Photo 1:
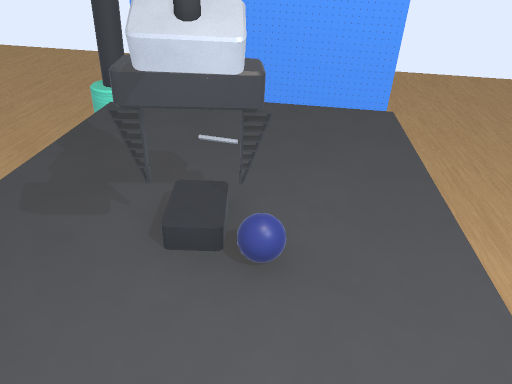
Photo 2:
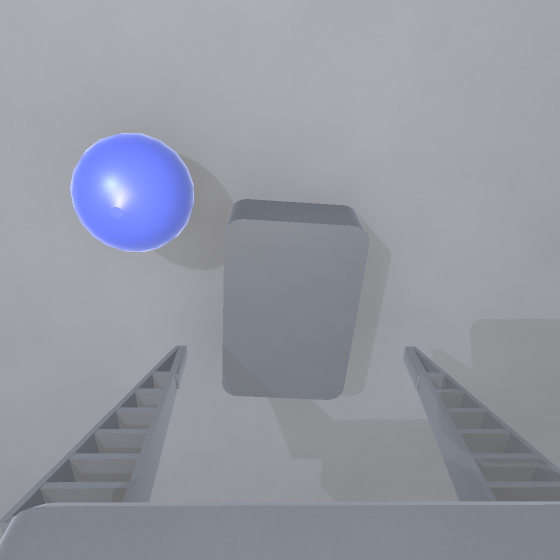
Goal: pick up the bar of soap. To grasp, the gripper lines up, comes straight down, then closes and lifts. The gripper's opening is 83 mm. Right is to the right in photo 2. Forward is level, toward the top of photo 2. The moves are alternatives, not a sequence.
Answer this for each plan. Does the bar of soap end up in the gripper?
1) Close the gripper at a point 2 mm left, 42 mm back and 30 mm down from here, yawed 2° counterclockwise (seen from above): No
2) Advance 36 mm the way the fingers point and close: Yes
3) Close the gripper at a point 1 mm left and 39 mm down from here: Yes
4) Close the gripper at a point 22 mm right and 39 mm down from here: No
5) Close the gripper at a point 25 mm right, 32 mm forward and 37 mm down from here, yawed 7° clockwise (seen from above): No
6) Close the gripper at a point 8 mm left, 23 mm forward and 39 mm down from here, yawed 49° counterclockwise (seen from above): No
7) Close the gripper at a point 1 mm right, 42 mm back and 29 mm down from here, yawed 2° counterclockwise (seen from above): No
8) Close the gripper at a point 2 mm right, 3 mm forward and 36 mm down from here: Yes
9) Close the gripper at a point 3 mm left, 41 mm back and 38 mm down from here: No
